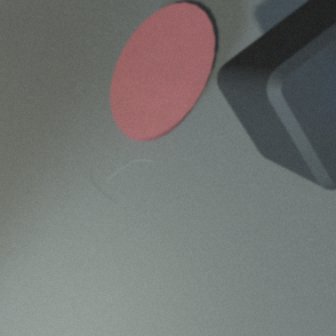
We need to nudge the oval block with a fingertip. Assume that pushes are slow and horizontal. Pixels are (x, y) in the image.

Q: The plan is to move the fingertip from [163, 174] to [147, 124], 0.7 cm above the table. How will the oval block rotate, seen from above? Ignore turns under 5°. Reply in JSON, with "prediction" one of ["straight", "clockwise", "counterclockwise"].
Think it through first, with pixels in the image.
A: In the image, it goes mostly up.
The center of mass is at [162, 73].
The push's line passes left of the center of mass.
Pushing up, left of the center of mass, turns it clockwise.
Answer: {"prediction": "clockwise"}
